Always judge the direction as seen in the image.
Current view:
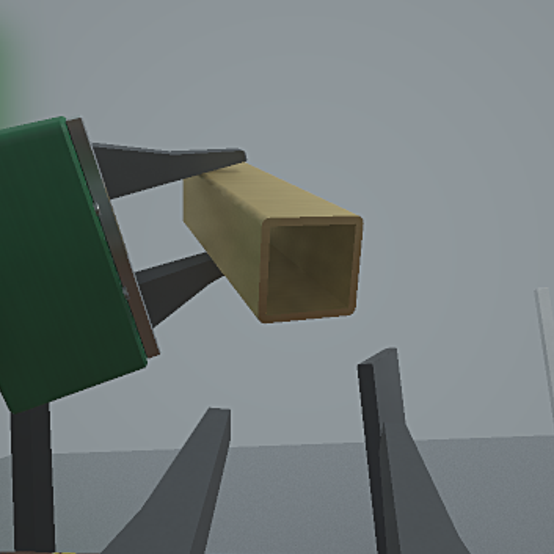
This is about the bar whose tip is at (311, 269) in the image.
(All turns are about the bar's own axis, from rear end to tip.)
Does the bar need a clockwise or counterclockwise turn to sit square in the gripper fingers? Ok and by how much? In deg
counterclockwise, 15.4°
